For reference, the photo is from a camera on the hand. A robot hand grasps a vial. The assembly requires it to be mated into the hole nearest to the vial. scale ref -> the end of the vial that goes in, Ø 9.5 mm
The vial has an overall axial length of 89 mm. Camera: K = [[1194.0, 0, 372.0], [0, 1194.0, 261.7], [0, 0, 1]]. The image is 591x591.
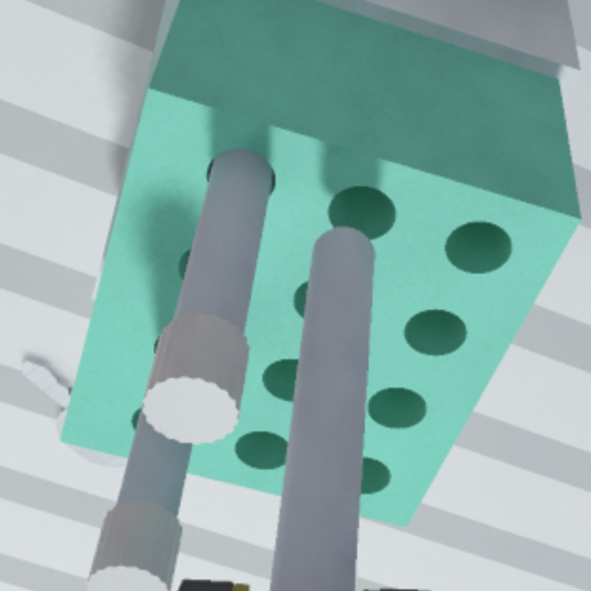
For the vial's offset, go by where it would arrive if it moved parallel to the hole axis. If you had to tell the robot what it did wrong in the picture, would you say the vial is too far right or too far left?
I'd say it's too far left.

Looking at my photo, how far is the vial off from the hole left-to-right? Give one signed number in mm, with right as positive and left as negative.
-2.3 mm

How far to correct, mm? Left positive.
-2.3 mm
